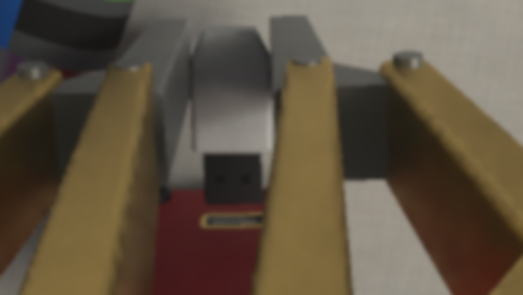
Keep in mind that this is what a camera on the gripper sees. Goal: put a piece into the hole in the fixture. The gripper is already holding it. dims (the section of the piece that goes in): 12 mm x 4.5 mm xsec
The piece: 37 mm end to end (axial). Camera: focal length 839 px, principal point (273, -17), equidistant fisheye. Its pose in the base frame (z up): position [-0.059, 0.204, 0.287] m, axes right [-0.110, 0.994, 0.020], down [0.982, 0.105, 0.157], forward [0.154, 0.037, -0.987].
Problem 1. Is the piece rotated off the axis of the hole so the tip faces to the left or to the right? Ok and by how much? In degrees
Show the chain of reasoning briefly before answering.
Tip at (234, 201)
30 mm back along its center line: (230, 61)
If it were straight, that would be at (227, 62)
The difference has a component of 2.6 px to the right
At about 5.0 px/mm, that's 2.6 / 5.0 = 0.5 mm
Its back end leans asin(0.5 / 30) = 1° that way, so its tip points to the left
Answer: 1 deg left

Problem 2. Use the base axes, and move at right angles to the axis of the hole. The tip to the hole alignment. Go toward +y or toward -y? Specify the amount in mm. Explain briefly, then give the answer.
Move to the right ≈ 0.0 mm, along [-0.14, 0.99, -0.04]
Move away from the viewer ≈ 3.6 mm, along [0.01, -0.04, -1.00]
y: 0.0 × 0.99 + 3.6 × -0.04 = -0.1 mm
Answer: 0.1 mm -y

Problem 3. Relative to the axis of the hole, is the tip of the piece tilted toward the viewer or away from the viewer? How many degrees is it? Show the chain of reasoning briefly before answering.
If it were straight, the piece would be seen about 66° from end-on
It's seen about 69° from end-on
Its back end leans 69 - 66 = 3° away from the viewer, so its tip points toward the viewer
Answer: 3 deg toward

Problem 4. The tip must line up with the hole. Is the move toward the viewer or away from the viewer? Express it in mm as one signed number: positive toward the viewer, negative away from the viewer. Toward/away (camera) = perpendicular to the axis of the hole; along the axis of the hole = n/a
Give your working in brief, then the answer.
Tip at (234, 201), hole at (234, 220)
Gap along the axis ≈ 6.3 mm
Pushed straight in, it lands at (235, 227)
Its miss has a component of 7.2 px toward the viewer
Scale that way ≈ 1.99 px/mm
Offset = 7.2 / 1.99 = 3.6 mm
Answer: -3.6

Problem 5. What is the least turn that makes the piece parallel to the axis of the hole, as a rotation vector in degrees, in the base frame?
[0, 2, 1]

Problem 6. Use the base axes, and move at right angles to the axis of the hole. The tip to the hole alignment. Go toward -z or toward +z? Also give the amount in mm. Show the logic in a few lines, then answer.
Move to the right ≈ 0.0 mm, along [-0.14, 0.99, -0.04]
Move away from the viewer ≈ 3.6 mm, along [0.01, -0.04, -1.00]
z: 0.0 × -0.04 + 3.6 × -1.0 = -3.6 mm
Answer: 3.6 mm -z

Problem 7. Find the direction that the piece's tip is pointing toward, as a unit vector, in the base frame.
[0.99, 0.12, 0.04]

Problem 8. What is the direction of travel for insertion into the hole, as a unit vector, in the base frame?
[0.99, 0.14, 0.00]

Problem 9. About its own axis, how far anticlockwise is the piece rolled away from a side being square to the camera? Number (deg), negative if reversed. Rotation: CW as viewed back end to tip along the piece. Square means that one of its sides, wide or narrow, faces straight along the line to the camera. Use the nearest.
-2
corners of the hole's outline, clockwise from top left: (206, 216), (263, 214), (263, 224), (205, 226)
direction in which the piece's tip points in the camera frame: [0.01, 0.99, 0.12]
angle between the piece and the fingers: 93 deg
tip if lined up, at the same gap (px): (233, 194)
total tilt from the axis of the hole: 3 deg
